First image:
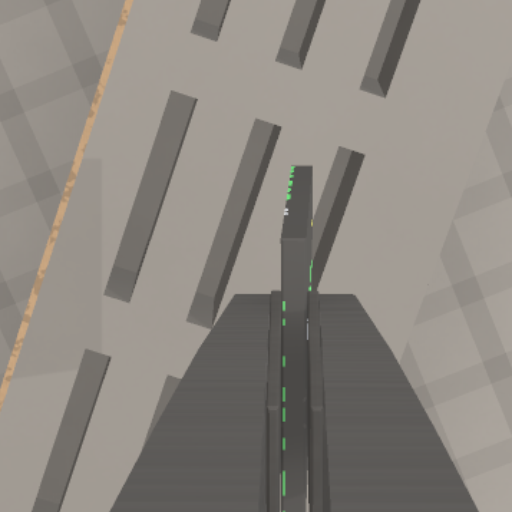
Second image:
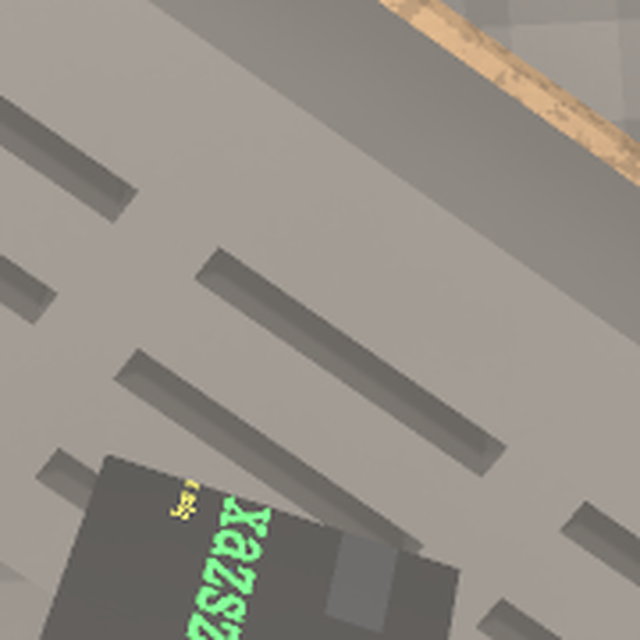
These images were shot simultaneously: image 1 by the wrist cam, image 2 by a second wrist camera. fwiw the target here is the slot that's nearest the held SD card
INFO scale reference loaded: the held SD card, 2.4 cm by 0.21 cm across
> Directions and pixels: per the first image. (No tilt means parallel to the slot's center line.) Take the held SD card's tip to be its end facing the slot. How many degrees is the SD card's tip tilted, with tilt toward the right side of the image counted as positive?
3°

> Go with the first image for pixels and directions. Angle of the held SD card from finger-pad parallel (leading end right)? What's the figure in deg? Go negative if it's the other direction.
1

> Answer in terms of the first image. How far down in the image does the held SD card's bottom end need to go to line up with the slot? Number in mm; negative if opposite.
2

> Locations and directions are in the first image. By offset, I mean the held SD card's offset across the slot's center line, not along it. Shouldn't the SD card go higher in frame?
No

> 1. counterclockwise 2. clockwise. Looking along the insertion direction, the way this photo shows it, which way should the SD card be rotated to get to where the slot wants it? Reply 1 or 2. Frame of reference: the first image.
2

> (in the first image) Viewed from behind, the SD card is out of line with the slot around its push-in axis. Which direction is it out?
Counterclockwise

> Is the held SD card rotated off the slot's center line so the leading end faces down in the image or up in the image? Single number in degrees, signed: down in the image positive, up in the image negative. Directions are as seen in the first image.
1

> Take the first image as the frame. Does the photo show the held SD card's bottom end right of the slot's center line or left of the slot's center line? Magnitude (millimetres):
2 mm left

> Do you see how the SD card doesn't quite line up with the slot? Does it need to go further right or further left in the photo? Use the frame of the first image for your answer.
It needs to go further right.

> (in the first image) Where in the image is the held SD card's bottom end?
[301, 280]

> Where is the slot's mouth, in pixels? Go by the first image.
[315, 252]

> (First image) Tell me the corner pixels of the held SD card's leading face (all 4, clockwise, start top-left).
[291, 165], [312, 165], [311, 393], [291, 393]

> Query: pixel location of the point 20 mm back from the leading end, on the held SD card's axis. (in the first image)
[296, 337]

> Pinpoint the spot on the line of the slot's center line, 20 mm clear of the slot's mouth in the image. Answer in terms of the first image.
[322, 303]

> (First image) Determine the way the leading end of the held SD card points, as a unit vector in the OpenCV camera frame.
[0.04, -0.19, 0.98]

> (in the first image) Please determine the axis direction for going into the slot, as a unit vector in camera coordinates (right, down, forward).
[-0.01, -0.21, 0.98]

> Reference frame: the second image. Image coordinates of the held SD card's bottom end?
[279, 522]

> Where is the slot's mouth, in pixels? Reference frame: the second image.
[351, 363]

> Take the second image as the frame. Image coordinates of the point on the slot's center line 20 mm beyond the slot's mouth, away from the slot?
[325, 503]

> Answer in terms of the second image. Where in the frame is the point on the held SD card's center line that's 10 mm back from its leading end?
[256, 608]

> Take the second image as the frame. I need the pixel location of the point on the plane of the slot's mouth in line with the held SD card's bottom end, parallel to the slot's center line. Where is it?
[308, 379]

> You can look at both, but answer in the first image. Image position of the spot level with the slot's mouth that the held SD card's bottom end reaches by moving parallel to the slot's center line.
[296, 231]

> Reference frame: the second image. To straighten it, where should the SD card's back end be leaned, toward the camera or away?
It should be leaned toward the camera.

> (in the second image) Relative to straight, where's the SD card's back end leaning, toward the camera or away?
It's leaning away from the camera.
